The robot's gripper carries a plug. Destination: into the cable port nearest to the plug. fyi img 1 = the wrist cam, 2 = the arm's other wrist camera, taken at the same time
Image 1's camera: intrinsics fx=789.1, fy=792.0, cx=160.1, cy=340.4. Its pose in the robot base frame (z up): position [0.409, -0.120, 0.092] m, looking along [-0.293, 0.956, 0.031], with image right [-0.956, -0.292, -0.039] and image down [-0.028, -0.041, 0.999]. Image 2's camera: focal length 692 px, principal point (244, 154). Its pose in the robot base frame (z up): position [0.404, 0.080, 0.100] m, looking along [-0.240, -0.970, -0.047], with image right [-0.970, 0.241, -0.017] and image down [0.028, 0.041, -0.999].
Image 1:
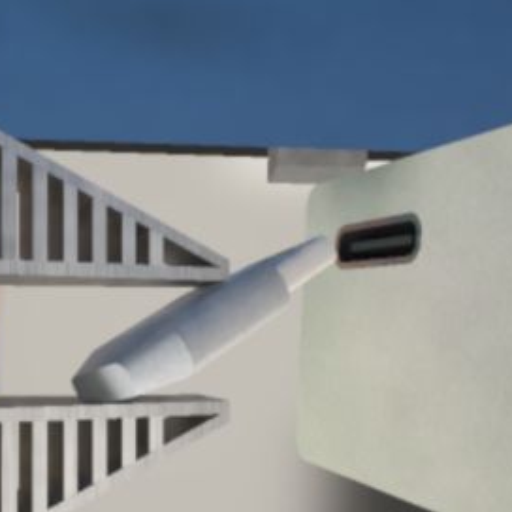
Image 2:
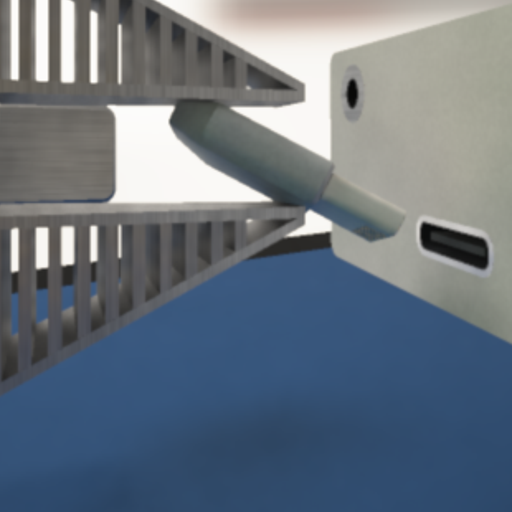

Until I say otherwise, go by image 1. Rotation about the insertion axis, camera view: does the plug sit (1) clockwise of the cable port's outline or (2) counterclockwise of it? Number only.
2
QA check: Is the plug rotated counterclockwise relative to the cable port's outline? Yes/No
Yes
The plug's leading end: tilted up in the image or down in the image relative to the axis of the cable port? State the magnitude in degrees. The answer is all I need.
Up, 26°
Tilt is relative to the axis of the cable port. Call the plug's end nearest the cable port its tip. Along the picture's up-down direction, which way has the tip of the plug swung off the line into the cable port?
Upward
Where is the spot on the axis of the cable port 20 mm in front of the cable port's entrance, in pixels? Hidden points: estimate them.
(248, 234)
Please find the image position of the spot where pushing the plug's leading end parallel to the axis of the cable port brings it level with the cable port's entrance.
(362, 268)
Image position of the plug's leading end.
(287, 264)
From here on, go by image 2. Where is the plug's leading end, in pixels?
(387, 228)
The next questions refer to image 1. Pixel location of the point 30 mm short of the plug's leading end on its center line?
(136, 363)
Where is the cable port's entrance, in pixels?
(374, 243)
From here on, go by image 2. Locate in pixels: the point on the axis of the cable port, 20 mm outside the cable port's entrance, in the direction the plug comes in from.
(333, 251)
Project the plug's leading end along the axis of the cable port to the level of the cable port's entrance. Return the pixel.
(461, 224)
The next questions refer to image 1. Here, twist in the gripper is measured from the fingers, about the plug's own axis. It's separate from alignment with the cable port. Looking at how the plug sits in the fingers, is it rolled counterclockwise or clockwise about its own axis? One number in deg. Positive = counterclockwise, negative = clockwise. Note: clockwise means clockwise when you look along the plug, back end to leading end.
11
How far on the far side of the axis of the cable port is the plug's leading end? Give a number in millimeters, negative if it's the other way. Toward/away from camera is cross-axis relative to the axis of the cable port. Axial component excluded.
2.6
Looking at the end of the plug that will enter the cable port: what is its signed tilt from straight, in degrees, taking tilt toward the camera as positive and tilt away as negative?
-23°
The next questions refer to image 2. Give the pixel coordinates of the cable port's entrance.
(451, 244)
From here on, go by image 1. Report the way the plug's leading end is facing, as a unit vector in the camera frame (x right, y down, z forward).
[0.71, -0.47, 0.52]
